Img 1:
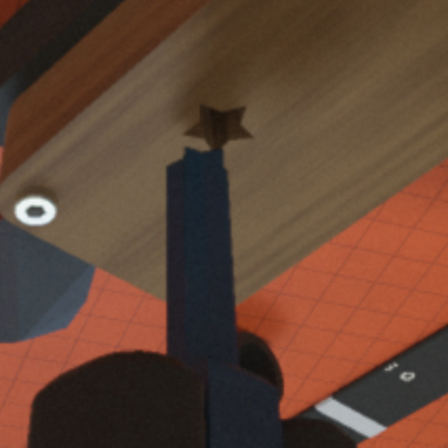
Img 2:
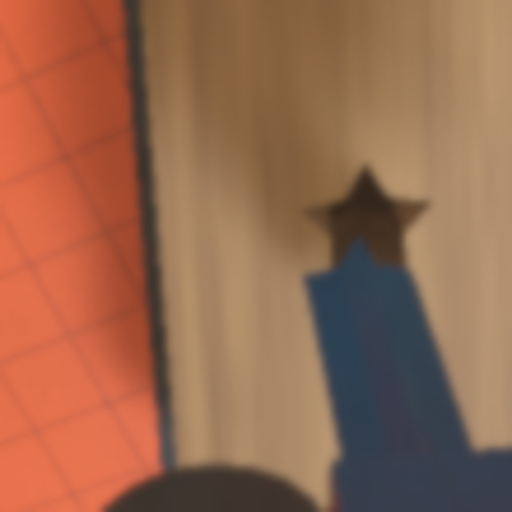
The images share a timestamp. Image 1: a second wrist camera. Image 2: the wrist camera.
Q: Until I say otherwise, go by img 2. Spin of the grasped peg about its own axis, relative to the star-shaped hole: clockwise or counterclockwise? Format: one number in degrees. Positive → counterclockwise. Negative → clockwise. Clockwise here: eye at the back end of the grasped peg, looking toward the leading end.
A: -3

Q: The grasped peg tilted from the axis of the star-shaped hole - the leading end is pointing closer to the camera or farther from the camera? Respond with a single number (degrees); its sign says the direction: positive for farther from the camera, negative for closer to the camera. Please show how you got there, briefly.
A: Leading end at [355, 284]
20 mm back along its center line: [405, 467]
If it were straight, that would be at [374, 431]
The difference has a component of 43.1 px farther from the camera
At about 15.21 px/mm, that's 43.1 / 15.21 = 2.8 mm
Its back end leans asin(2.8 / 20) = 8° that way, so its leading end points closer to the camera
Answer: -8

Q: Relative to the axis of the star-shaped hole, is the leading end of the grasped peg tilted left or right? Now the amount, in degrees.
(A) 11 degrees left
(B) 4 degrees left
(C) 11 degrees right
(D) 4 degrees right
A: B

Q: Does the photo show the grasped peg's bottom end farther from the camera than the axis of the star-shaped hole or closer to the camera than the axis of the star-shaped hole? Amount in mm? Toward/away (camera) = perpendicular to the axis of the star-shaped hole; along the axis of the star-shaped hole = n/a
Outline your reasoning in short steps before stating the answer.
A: Img 2: leading end at [355, 284], star-shaped hole at [367, 226]
Img 1: leading end at [199, 159], star-shaped hole at [219, 127]
Let g be the gap along the axis, d the offset away from img 2's camera, and s the offset to the right in img 2
s ≈ -1.4 mm
In img 2 it looks 3.7 mm out along the axis: 0.37 g + 0.93 d + 0.02 s = 3.7
In img 1 it looks 3.4 mm out along the axis: 0.74 g + 0.51 d + 0.44 s = 3.4
Solving: g = 3.7 mm, d = 2.5 mm
Answer: Farther, 2.5 mm
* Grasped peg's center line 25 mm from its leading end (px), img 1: [205, 389]
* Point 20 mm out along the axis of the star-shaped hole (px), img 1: [233, 277]
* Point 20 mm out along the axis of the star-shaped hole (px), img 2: [389, 356]
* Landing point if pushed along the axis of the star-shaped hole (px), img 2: [352, 263]
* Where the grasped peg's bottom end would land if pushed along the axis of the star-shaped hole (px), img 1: [197, 135]
